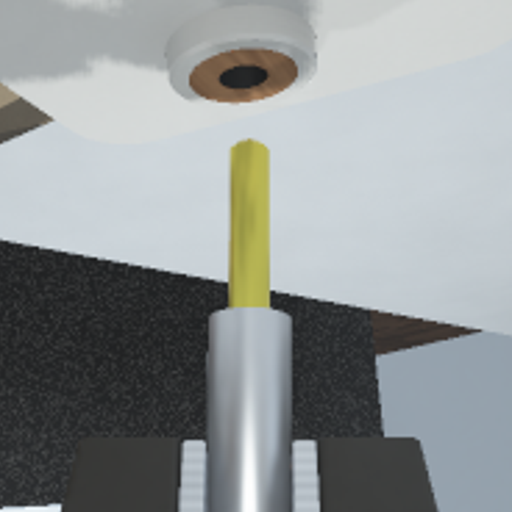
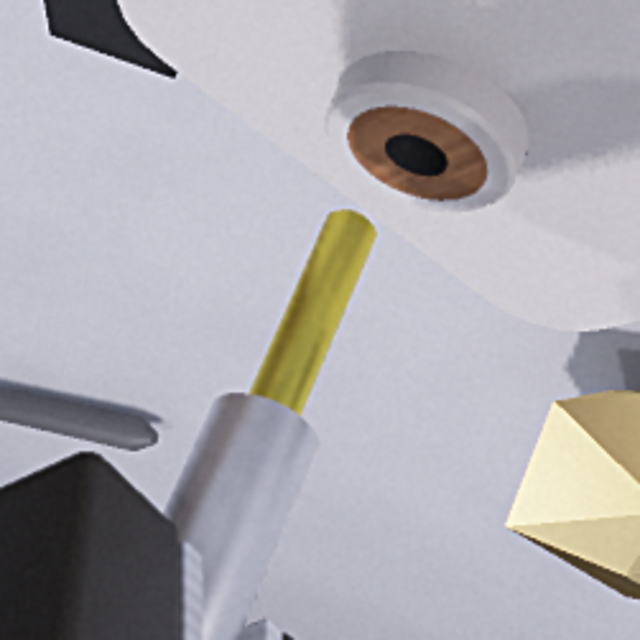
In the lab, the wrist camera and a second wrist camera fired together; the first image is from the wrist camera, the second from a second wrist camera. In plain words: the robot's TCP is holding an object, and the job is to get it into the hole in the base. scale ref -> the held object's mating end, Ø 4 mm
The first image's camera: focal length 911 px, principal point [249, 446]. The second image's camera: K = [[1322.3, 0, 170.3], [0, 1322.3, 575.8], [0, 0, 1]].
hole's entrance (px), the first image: [243, 77]
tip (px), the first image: [249, 145]
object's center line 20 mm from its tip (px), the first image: [249, 339]
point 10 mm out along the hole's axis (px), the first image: [253, 177]
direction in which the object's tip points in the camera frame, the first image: [0.00, -0.99, 0.16]
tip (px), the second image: [353, 222]
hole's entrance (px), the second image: [416, 155]
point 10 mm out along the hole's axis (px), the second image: [367, 273]
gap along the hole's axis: 0.55 cm
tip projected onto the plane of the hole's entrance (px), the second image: [380, 158]
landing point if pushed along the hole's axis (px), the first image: [244, 92]
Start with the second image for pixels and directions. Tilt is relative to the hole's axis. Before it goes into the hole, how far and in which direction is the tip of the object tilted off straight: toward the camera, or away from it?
7° away from the camera
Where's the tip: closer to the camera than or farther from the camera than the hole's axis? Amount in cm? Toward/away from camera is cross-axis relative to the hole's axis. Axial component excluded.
0.22 cm farther
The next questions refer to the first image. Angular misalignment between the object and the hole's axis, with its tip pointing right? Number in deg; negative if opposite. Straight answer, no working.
+5
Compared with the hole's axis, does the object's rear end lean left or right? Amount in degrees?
5° left
